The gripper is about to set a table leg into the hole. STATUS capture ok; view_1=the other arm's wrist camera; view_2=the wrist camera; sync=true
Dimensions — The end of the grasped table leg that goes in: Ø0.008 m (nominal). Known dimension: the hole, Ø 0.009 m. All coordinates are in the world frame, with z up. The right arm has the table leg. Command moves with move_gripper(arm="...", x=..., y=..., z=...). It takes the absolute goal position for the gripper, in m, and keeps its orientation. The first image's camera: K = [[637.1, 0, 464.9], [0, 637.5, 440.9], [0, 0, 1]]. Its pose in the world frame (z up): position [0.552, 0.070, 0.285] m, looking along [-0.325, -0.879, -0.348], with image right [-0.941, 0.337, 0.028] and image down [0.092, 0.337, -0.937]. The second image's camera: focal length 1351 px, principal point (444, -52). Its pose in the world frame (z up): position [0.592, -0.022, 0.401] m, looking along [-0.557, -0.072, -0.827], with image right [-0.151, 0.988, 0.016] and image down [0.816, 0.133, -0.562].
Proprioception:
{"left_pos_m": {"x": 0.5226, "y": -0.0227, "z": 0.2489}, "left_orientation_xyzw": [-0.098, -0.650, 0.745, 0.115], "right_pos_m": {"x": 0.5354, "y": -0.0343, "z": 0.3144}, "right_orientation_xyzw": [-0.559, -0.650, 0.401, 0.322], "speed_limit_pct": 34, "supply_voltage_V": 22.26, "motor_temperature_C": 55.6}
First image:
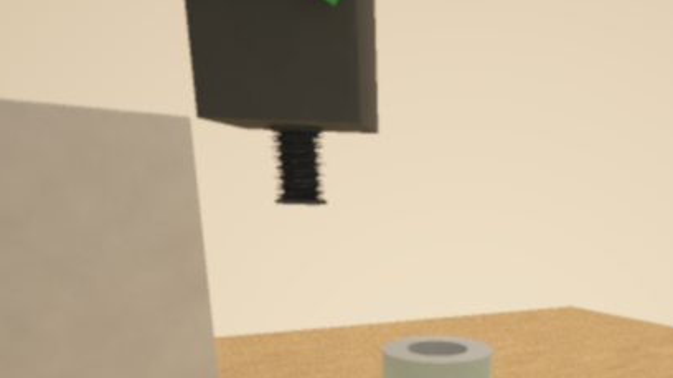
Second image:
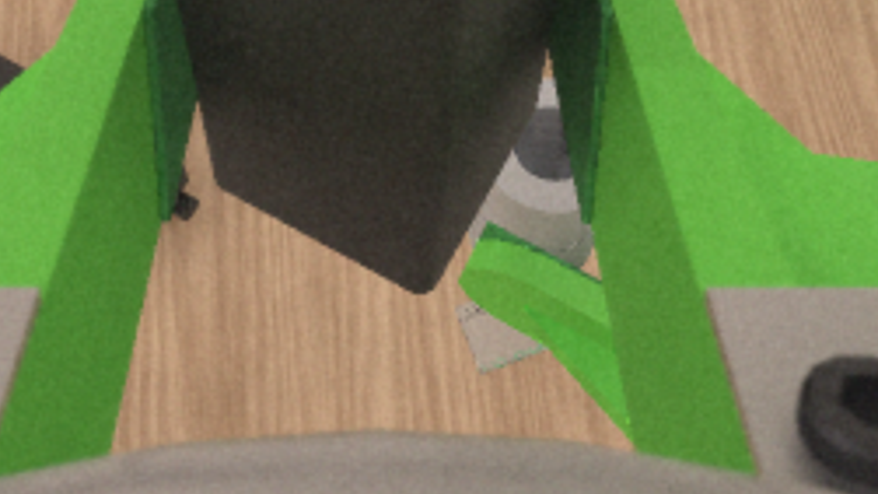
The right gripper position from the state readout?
{"x": 0.5354, "y": -0.0343, "z": 0.3144}

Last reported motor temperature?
55.6 C

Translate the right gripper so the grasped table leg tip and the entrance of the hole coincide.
move_gripper(arm="right", x=0.5189, y=-0.0182, z=0.2952)
